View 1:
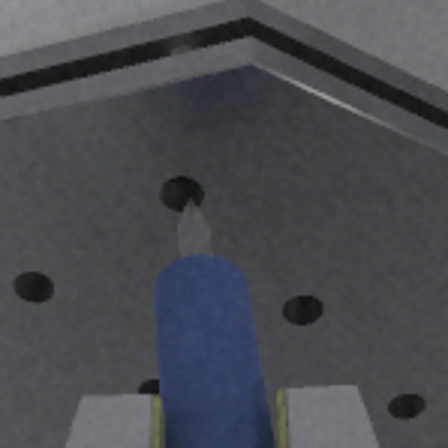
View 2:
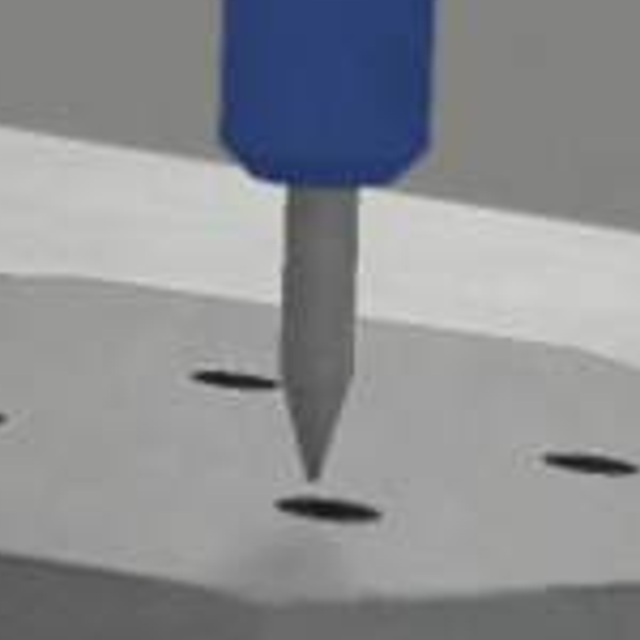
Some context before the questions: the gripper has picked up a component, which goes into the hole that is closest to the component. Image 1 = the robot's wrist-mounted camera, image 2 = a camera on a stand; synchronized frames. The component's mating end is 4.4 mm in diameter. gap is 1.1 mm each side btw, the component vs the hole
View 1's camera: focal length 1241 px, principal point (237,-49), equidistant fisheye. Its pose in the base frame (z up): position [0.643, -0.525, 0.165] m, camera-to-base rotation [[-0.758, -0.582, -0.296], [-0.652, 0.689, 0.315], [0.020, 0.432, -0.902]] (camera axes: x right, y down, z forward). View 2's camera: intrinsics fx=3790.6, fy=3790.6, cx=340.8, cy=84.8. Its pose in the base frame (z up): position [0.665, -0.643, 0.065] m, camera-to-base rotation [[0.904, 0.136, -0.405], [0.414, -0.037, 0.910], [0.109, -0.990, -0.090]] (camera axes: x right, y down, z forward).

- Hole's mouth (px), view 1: (181,194)
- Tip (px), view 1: (190,200)
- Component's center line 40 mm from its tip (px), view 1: (213,396)
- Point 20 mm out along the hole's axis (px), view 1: (179,283)
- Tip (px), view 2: (312,481)
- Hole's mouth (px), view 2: (328,509)
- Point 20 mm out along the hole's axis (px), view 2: (365,179)
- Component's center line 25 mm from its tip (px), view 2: (327,64)
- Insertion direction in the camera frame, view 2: [-0.11, 0.99, 0.09]
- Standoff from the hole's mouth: 1.7 mm
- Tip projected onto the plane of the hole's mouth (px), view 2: (309,509)
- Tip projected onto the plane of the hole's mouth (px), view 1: (190,193)
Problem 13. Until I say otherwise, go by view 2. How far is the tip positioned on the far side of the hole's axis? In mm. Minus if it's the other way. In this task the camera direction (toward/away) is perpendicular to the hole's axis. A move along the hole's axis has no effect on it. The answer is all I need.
-0.5
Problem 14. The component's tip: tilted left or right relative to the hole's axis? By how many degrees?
Right, 4°
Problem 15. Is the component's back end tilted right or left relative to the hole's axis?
Left
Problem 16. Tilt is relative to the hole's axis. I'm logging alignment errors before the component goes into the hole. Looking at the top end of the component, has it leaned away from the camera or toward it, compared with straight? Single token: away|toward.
toward
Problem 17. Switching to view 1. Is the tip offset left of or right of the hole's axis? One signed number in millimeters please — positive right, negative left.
1.2
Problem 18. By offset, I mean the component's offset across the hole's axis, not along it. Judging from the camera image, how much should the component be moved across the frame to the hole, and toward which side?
1.2 mm toward the left
